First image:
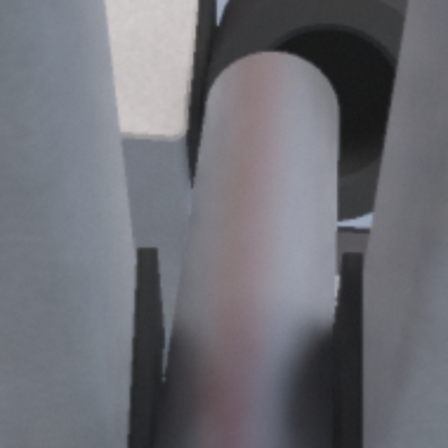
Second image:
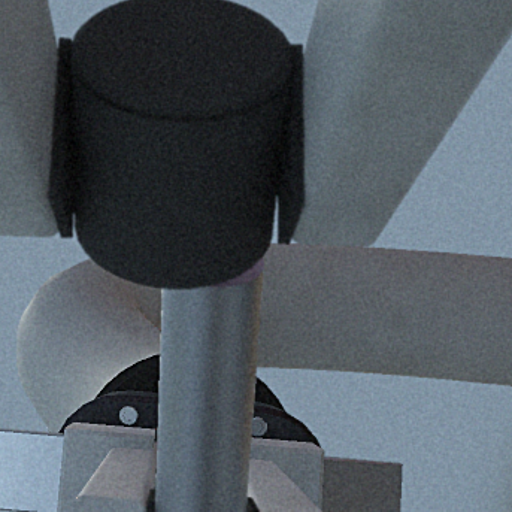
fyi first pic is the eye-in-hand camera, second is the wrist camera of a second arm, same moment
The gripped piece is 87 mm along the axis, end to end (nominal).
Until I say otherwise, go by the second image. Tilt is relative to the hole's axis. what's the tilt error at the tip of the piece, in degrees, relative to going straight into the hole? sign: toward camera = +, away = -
-11°
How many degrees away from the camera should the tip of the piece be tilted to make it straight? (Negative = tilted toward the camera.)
-11°
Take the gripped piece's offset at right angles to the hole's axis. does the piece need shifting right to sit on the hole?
no
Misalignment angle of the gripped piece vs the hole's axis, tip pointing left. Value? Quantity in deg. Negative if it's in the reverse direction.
1
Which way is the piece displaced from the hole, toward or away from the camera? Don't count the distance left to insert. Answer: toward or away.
away
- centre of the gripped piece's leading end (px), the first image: [272, 113]
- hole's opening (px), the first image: [325, 107]
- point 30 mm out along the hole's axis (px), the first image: [329, 188]
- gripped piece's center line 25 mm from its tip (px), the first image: [261, 232]
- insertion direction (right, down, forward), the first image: [0.04, -0.40, 0.91]
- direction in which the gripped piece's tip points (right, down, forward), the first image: [0.06, -0.57, 0.82]
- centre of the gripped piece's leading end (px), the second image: [213, 261]
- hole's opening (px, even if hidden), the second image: [173, 224]
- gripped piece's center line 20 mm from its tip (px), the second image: [207, 383]
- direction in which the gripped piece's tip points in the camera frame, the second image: [0.03, -0.91, -0.41]
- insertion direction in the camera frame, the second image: [0.03, -0.81, -0.58]
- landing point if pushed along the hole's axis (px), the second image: [216, 223]
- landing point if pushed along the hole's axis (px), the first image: [273, 98]
